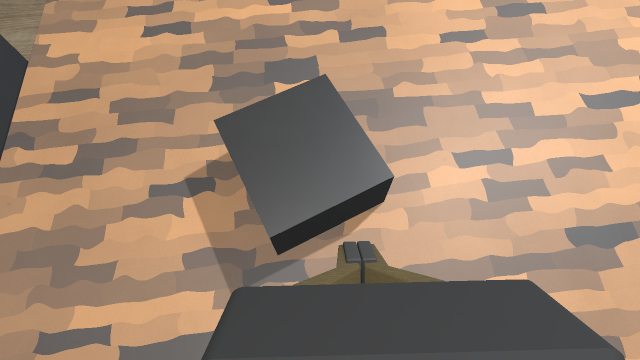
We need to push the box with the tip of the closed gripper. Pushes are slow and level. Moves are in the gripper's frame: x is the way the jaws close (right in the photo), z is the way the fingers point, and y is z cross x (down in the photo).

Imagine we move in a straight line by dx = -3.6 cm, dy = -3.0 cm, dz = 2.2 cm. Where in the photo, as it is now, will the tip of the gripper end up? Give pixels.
(272, 190)

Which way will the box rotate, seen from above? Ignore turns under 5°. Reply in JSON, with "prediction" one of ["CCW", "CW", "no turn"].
{"prediction": "CW"}

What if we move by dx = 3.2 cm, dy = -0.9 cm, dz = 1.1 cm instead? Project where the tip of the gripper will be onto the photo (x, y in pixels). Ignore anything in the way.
(425, 239)

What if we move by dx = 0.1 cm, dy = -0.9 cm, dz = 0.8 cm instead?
(356, 244)

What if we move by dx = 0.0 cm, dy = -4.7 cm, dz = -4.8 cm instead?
(375, 183)
